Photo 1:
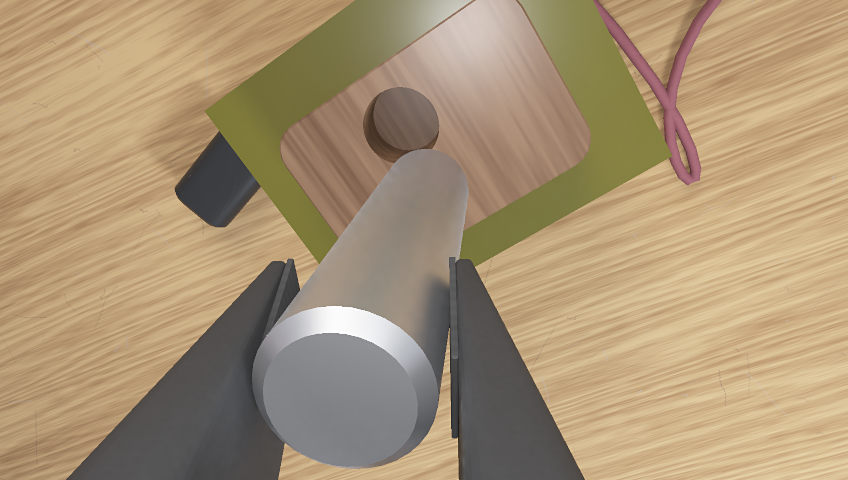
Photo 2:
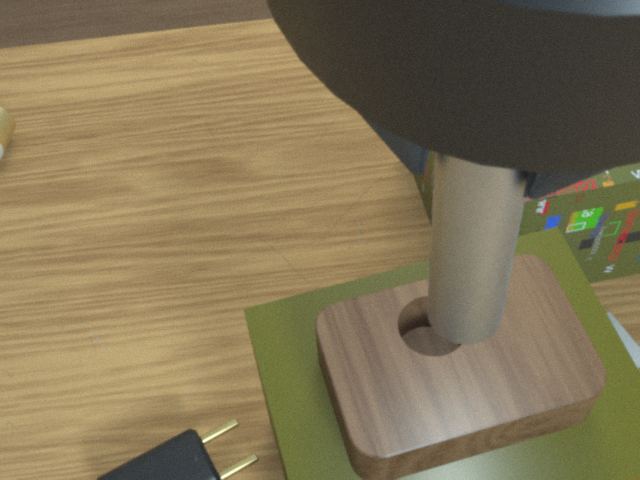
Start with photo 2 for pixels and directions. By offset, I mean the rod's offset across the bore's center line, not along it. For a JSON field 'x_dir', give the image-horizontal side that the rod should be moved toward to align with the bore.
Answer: left
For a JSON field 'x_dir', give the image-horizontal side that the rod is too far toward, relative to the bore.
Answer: right
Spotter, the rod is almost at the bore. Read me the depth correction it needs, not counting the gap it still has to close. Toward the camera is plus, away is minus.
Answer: -11.4 mm
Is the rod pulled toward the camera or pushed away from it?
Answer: pulled
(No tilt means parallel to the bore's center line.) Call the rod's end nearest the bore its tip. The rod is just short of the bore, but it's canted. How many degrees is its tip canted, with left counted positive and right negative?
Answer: -2°
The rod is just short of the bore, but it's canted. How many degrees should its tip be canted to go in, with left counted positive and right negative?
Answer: +2°
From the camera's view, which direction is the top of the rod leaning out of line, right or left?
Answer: Left
